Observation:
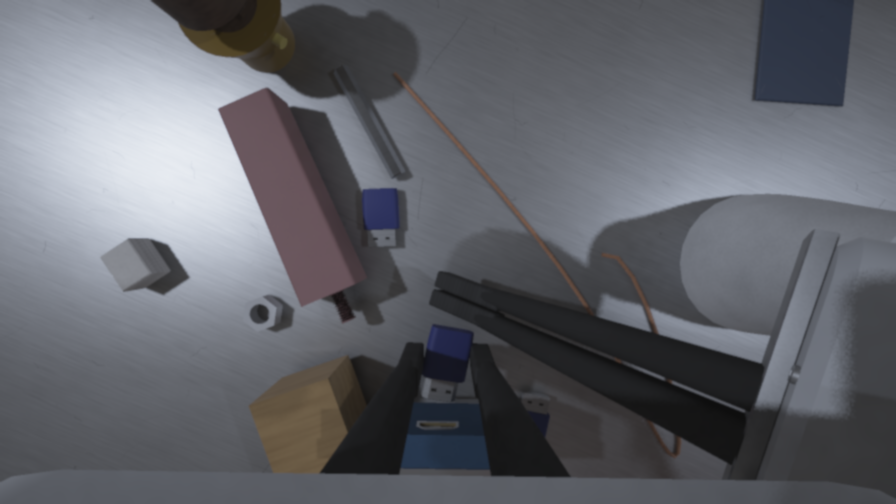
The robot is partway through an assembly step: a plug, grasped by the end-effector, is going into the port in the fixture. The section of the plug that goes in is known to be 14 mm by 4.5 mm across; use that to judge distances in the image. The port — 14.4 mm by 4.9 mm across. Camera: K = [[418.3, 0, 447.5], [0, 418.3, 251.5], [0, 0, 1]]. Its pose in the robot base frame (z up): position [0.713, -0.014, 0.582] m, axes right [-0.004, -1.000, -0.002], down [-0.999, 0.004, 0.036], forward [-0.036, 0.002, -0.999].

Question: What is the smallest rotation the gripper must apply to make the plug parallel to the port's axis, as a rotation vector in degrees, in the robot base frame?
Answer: [0, 0, 11]

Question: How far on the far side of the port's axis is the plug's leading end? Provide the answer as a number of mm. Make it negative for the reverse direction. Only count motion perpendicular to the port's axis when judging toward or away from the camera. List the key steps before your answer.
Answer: Tip at [438, 398], port at [437, 425]
Gap along the axis ≈ 6.8 mm
Pushed straight in, it lands at [438, 414]
Its miss has a component of 10.7 px further from the camera
Scale that way ≈ 1.08 px/mm
Offset = 10.7 / 1.08 = 9.9 mm
Final answer: 9.9

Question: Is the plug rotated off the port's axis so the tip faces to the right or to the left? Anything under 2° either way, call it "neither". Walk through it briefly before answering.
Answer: Tip at [438, 398]
20 mm back along its center line: [448, 352]
If it were straight, that would be at [438, 351]
The difference has a component of 9.3 px to the right
At about 2.41 px/mm, that's 9.3 / 2.41 = 3.9 mm
Its back end leans asin(3.9 / 20) = 11° that way, so its tip points to the left
Final answer: left

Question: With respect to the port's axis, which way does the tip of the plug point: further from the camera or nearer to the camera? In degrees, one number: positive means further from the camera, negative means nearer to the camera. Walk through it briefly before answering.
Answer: If it were straight, the plug would be seen about 69° from end-on
It's seen about 69° from end-on
Its back end leans 69 - 69 = 0°
Final answer: 0
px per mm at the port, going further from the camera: 1.1
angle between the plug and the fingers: 90°
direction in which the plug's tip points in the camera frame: [-0.21, 0.98, 0.04]
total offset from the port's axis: 9.9 mm
